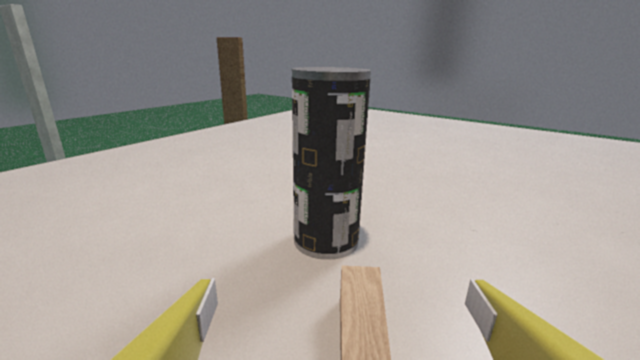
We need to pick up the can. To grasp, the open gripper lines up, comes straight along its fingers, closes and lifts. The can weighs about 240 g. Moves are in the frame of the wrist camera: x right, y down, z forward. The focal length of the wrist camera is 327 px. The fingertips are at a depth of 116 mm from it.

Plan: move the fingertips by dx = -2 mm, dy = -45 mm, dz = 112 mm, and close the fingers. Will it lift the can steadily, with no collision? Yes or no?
No

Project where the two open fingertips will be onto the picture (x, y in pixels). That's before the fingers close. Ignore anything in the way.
(264, 171) and (392, 172)

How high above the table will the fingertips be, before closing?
67 mm
